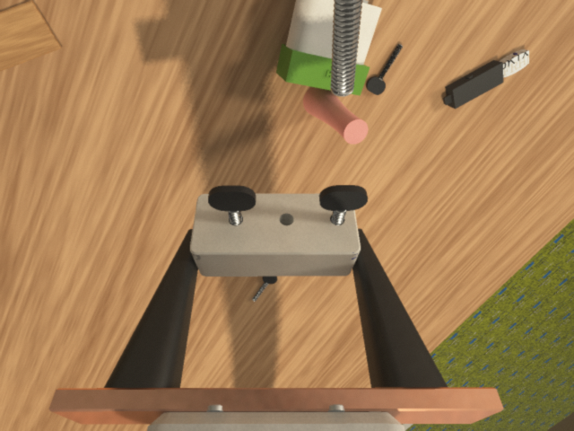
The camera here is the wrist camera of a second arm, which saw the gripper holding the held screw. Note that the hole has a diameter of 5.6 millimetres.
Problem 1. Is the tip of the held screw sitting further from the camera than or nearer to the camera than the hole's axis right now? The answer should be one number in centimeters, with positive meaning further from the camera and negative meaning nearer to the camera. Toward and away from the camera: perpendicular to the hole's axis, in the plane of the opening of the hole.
-0.81
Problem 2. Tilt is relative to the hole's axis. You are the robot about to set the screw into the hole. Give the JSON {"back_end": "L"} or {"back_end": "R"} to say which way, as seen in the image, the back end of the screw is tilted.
{"back_end": "L"}
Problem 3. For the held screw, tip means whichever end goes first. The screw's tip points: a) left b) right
b
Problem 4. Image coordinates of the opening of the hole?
(286, 219)
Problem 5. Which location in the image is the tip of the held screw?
(341, 89)
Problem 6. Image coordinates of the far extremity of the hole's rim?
(287, 213)
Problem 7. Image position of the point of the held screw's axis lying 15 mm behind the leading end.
(346, 19)
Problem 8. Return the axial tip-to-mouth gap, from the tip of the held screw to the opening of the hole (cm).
6.65 cm
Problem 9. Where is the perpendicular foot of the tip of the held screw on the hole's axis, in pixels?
(294, 63)
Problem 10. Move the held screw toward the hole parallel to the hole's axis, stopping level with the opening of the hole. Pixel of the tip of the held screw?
(313, 241)
